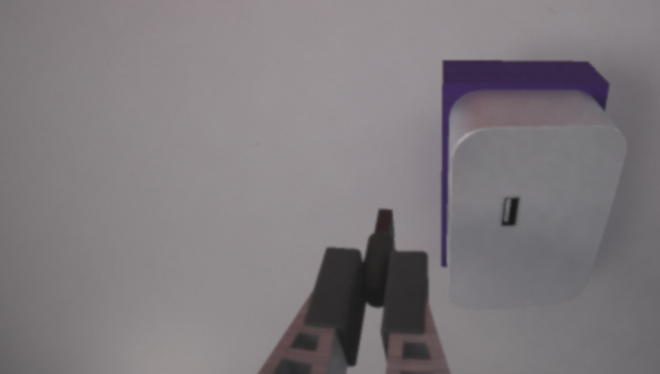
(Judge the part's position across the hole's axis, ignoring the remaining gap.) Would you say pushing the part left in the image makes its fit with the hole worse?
Yes

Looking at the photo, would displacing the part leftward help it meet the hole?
No

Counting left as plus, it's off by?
40.1 mm
